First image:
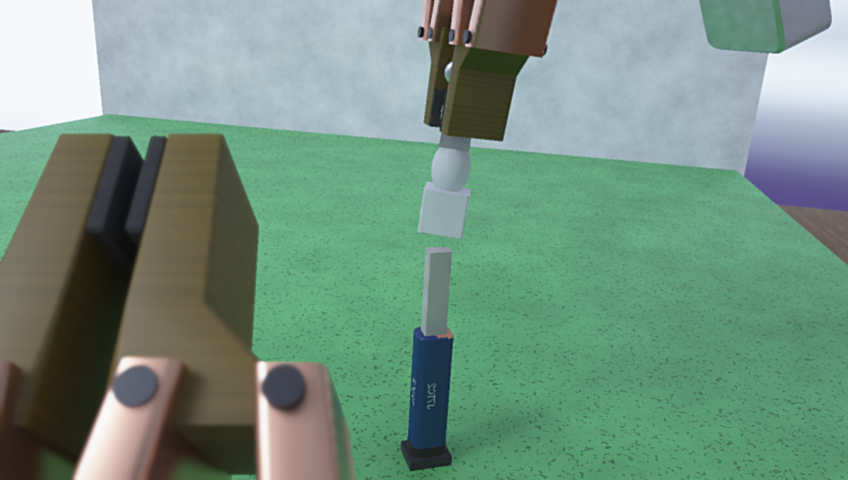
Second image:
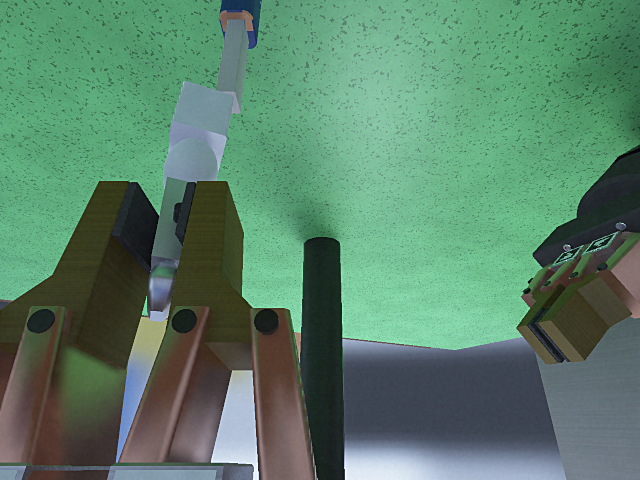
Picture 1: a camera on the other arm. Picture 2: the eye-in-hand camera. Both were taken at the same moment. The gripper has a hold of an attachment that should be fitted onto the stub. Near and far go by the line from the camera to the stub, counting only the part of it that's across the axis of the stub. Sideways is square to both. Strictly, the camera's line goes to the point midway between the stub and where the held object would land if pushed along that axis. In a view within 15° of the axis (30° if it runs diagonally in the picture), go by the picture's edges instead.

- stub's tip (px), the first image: (438, 249)
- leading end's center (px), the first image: (441, 231)
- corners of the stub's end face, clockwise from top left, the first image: (425, 247), (447, 246), (452, 251), (430, 253)
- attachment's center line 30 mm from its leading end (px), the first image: (452, 161)
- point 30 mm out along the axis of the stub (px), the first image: (443, 178)
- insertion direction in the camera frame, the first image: [-0.05, 0.95, 0.31]
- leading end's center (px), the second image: (205, 110)
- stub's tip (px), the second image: (228, 102)
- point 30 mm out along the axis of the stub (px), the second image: (218, 174)
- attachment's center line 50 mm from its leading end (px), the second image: (175, 239)
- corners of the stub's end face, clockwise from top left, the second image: (215, 91), (235, 91), (240, 113), (222, 113)
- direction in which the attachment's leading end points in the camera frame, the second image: [0.00, -0.85, 0.52]
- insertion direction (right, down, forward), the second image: [0.00, -0.90, 0.44]
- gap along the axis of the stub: 0.0060 m
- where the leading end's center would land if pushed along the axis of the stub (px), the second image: (208, 96)
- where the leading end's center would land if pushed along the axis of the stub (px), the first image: (440, 244)

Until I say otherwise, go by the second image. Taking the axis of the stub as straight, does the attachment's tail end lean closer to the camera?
yes

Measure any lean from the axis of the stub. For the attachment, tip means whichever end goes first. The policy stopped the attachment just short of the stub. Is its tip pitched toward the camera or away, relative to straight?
Its tip is pitched away from the camera.

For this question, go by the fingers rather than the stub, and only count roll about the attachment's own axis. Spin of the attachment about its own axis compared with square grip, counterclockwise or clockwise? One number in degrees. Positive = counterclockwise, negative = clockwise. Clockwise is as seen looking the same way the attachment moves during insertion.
-22

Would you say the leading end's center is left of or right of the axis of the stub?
left

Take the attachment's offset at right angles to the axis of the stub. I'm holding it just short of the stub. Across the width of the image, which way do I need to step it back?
To the right.

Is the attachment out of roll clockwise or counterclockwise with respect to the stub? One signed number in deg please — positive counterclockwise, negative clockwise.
-22

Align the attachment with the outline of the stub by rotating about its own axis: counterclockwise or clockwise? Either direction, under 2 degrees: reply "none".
counterclockwise

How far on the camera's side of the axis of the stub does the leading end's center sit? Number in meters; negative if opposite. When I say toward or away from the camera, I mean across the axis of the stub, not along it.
0.0002

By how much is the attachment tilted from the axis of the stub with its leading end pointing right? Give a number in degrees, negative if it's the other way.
2

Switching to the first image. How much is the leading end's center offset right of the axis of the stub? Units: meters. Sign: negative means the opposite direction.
0.0004

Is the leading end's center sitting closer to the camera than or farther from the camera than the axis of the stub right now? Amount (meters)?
farther, 0.0067 m

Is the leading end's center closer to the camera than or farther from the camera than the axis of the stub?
farther

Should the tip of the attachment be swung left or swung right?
It should be swung right.
